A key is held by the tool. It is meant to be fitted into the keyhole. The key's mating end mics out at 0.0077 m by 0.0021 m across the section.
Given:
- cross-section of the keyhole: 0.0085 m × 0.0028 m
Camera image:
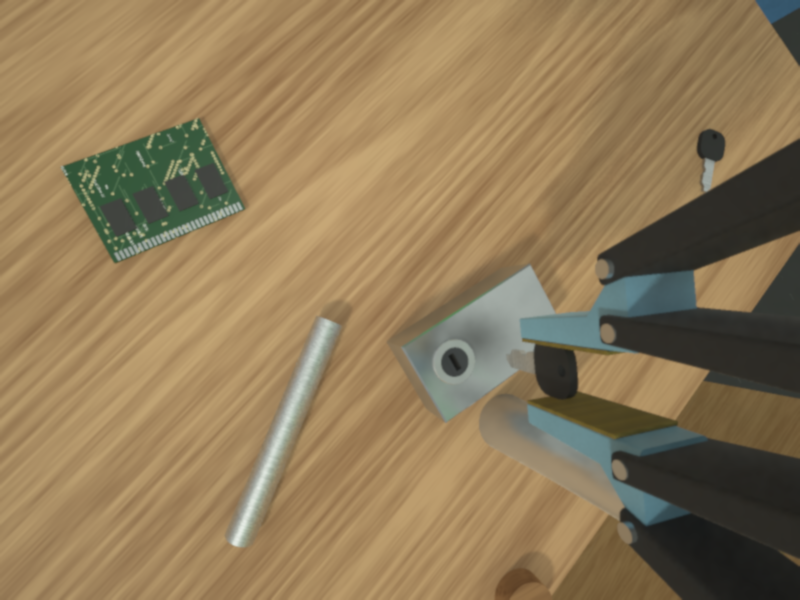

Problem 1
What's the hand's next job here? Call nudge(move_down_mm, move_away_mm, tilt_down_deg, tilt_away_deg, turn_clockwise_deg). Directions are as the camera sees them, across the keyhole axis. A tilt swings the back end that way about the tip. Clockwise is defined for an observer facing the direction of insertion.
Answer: nudge(8.7, -9.4, 0, 0, -25)
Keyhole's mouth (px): (454, 362)
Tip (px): (508, 356)
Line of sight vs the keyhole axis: 23.7°
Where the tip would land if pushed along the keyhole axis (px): (477, 349)
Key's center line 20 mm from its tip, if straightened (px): (536, 363)
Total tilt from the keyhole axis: 0.3°
